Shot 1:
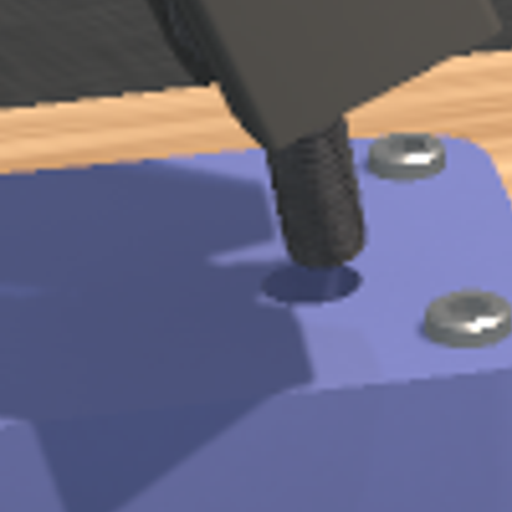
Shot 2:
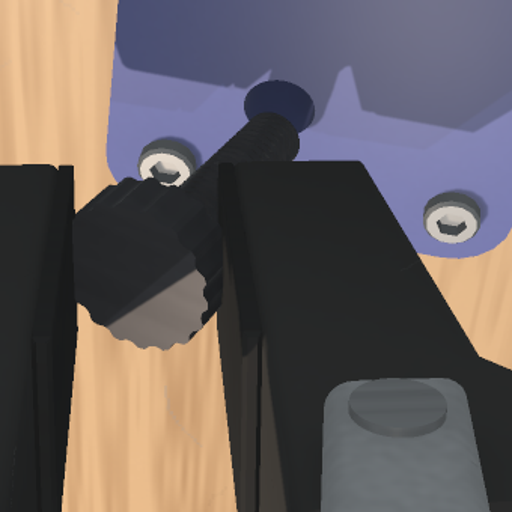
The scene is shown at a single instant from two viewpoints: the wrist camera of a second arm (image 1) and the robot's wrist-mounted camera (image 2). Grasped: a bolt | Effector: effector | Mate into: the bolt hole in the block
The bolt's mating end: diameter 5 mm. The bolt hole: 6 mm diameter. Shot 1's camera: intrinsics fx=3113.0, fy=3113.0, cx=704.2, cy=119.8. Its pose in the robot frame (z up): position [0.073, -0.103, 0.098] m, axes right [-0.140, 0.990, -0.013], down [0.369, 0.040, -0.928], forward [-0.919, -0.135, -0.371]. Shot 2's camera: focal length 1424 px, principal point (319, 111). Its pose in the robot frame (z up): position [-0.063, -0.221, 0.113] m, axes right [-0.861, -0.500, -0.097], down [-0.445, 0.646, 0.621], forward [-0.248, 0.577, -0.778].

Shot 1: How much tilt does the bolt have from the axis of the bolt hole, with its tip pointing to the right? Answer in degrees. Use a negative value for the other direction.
5
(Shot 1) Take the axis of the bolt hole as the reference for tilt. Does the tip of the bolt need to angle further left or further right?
Further left
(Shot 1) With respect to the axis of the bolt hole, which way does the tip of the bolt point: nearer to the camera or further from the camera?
Further
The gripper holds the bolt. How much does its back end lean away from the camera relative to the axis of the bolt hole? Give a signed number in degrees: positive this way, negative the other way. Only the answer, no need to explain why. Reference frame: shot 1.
-21
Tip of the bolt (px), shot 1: (326, 241)
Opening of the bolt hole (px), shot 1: (311, 283)
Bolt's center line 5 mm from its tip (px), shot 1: (314, 181)
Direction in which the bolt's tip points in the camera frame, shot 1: [0.06, 0.73, 0.69]
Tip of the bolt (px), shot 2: (274, 137)
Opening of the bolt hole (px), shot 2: (279, 108)
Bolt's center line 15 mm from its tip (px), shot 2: (186, 224)
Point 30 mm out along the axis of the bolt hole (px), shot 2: (226, 384)
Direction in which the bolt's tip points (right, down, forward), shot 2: [0.41, -0.42, 0.81]
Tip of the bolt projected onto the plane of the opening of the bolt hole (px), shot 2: (278, 118)
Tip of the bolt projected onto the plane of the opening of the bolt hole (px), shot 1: (329, 281)
